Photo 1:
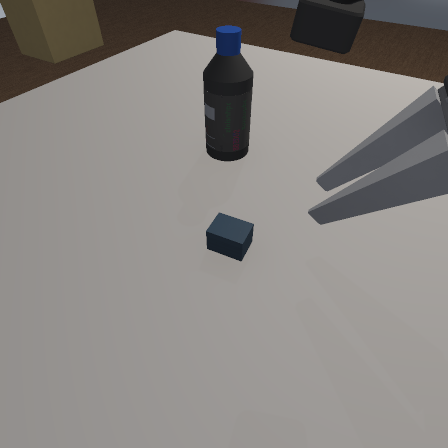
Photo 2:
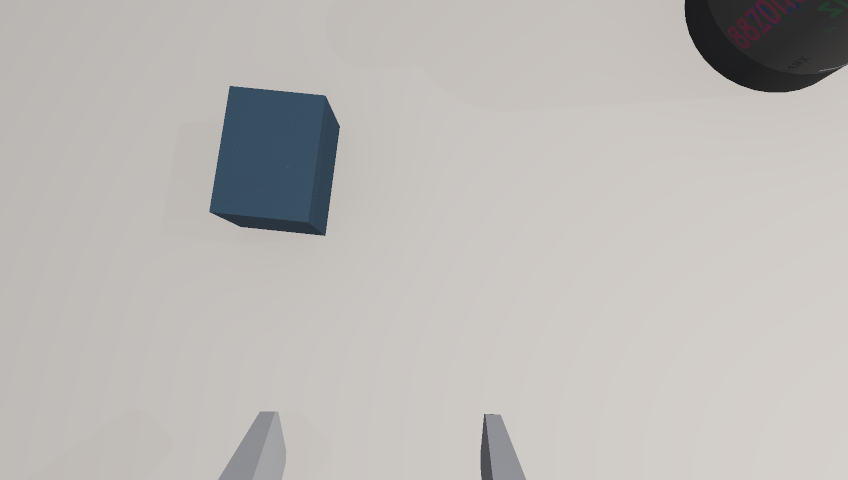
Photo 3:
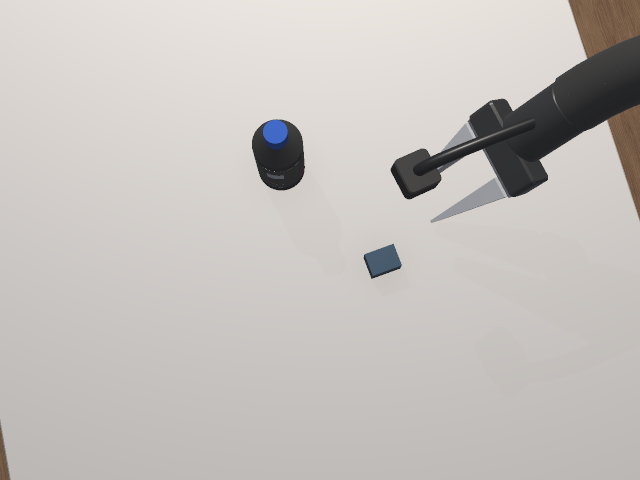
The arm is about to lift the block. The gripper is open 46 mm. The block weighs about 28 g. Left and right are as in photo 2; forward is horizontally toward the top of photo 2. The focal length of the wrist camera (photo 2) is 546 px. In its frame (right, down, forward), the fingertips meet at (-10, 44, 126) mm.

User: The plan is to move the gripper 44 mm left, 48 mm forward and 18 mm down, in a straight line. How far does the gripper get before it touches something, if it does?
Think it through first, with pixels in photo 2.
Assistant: Path of the gripper's tip: (382, 433) to (231, 237)
Height above the table: 54 mm to 35 mm
Nothing is in the way.
Answer: All the way

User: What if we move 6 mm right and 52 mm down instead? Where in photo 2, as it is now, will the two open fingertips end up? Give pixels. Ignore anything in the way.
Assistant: (344, 398) and (485, 399)

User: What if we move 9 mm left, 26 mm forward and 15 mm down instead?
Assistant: (265, 316) and (439, 318)

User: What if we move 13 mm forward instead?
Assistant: (284, 374) and (481, 376)

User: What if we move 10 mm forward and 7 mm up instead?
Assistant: (276, 388) and (484, 391)
